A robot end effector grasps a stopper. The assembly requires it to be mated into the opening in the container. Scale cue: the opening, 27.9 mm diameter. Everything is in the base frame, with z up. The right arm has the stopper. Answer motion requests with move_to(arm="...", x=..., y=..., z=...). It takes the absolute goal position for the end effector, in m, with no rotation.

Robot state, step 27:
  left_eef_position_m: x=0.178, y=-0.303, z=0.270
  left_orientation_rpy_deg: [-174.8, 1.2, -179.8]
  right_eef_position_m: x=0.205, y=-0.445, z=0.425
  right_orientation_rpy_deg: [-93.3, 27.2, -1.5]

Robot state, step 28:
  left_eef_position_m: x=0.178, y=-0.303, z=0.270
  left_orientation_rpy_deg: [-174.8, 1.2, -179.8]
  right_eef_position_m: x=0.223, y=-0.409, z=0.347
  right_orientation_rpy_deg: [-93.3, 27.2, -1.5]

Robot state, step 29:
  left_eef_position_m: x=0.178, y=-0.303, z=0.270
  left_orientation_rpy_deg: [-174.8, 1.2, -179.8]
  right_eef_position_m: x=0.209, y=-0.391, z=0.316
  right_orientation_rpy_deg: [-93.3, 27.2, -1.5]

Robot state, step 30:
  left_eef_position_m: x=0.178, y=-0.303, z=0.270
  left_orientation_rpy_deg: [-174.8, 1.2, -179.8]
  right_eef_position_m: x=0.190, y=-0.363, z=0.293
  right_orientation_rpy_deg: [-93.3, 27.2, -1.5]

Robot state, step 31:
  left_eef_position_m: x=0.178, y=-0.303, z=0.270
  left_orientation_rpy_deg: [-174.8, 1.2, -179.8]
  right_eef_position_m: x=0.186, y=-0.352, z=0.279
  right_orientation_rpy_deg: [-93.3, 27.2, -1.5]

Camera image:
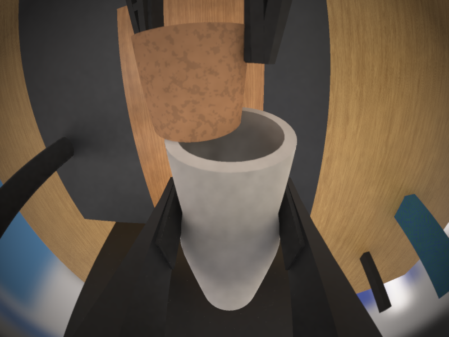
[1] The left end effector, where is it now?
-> x=0.178, y=-0.303, z=0.270

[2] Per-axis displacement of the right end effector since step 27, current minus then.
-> x=-0.019, y=0.093, z=-0.146
